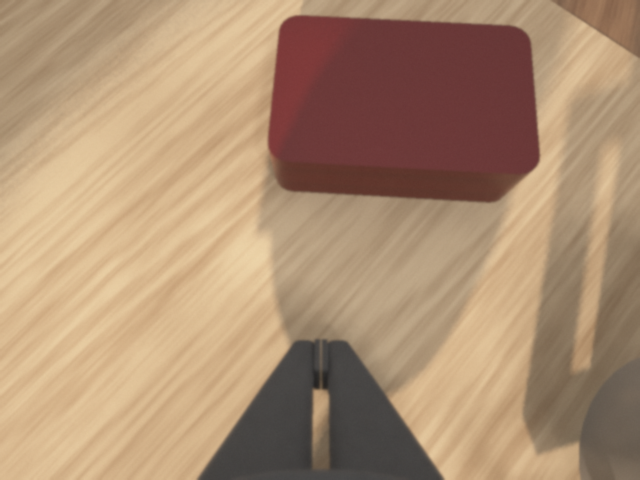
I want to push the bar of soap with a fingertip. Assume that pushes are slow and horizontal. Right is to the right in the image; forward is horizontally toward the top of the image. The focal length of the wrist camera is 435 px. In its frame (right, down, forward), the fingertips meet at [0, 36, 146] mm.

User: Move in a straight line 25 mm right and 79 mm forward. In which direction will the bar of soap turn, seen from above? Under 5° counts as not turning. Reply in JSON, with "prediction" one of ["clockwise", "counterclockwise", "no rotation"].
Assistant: {"prediction": "no rotation"}

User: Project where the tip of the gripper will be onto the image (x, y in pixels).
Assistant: [386, 137]

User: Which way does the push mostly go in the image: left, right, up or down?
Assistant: up

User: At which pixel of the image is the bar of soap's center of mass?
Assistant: [397, 111]

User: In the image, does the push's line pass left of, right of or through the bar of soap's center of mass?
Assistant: Through it

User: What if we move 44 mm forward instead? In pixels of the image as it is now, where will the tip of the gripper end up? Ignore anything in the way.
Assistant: [320, 222]

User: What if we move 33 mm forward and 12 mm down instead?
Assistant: [319, 258]

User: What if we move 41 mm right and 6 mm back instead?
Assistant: [445, 367]

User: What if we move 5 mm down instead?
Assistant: [320, 349]

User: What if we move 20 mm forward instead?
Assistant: [320, 289]

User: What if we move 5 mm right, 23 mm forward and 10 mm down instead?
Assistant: [333, 284]
